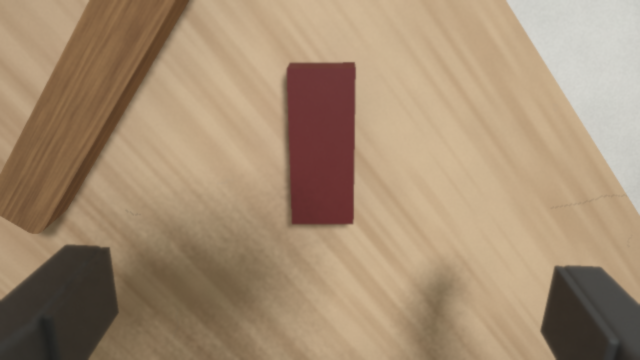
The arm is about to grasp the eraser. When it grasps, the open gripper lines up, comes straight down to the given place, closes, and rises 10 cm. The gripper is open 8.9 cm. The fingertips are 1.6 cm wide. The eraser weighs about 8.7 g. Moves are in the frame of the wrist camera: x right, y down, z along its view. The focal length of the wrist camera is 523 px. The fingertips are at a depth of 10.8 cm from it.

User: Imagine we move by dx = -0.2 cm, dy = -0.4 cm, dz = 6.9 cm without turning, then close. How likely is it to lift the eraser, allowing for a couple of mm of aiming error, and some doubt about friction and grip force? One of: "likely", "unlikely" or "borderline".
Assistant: borderline

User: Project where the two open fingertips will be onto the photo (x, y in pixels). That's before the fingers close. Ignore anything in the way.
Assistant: (188, 230) and (450, 240)
